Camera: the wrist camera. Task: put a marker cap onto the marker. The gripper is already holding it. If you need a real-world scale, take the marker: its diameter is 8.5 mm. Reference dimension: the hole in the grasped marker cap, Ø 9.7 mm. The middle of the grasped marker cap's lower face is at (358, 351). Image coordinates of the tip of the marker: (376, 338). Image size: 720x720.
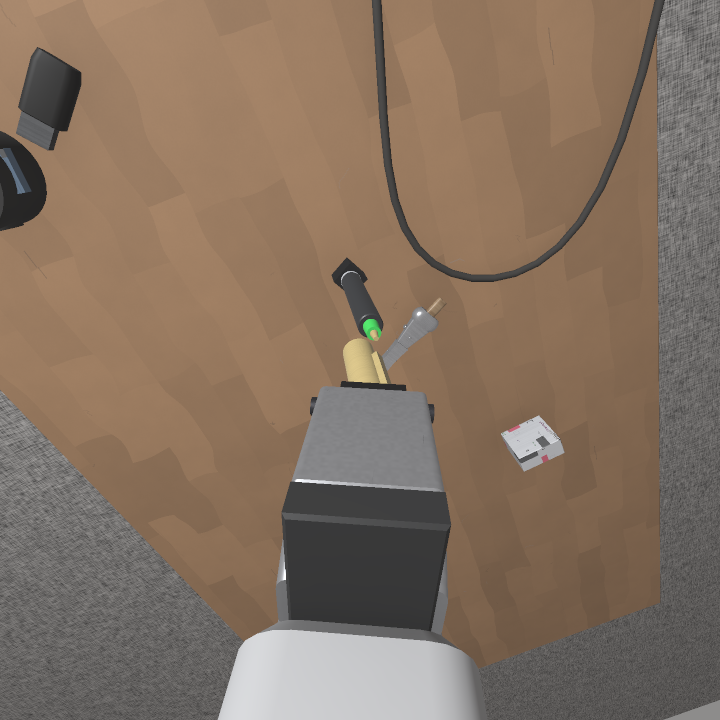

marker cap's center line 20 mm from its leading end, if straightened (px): (365, 374)
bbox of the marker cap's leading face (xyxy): [342, 338, 373, 364]
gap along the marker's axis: 28 mm
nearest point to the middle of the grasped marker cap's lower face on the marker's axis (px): (387, 364)
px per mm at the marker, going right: 2.0
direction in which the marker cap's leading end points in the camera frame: [-0.14, -0.53, 0.84]

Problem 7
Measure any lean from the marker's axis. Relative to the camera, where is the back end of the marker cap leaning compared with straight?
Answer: Away from the camera

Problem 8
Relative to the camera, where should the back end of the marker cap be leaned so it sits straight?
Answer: Toward the camera

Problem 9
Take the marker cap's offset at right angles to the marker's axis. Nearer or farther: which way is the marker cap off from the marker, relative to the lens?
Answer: Nearer

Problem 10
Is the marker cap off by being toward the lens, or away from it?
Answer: Toward the lens, 11 mm.
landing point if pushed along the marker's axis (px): (350, 326)
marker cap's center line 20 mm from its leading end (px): (364, 377)
